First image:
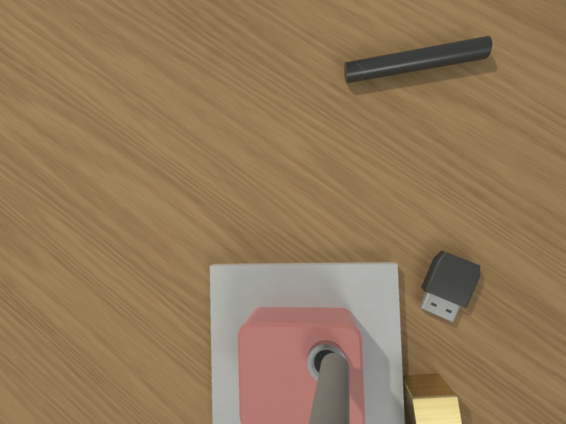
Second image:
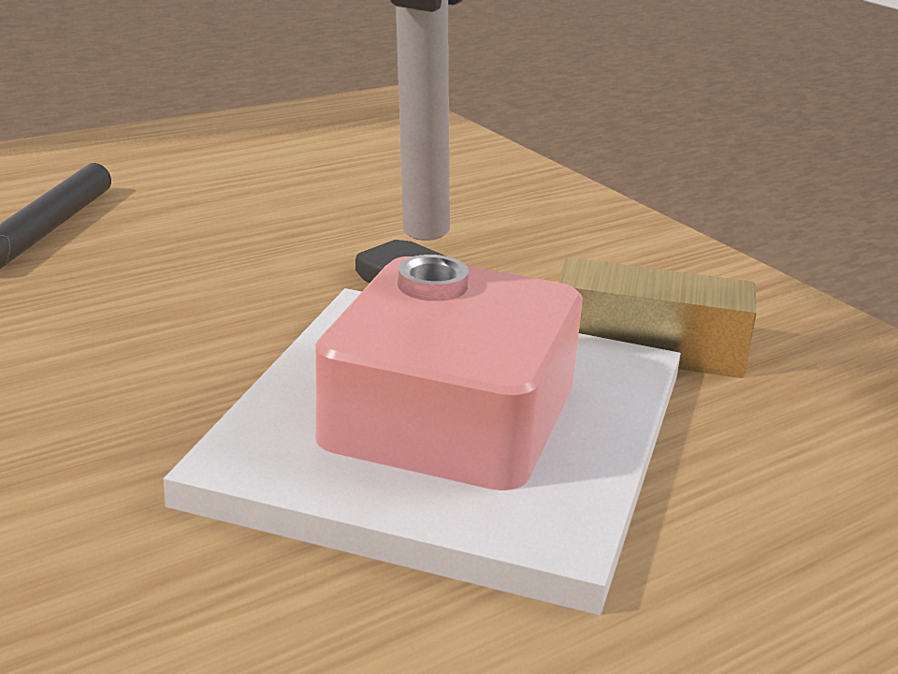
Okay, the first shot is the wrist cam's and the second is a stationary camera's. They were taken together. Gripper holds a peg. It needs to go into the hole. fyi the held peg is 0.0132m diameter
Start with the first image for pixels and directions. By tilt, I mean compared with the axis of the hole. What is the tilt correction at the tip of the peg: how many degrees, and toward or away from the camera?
2° toward the camera

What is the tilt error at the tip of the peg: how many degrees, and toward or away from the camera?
2° away from the camera

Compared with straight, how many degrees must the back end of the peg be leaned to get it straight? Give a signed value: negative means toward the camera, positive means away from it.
+2°

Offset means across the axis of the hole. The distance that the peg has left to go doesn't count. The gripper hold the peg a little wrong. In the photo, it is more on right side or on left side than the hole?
Right side

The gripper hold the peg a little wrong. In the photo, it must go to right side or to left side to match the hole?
Left side

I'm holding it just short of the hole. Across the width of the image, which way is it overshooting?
To the right.

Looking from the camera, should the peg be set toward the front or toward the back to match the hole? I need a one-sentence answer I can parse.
It should be set toward the back.

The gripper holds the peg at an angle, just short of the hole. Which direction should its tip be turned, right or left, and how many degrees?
Left, 6 degrees

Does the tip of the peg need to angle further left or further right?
Further left
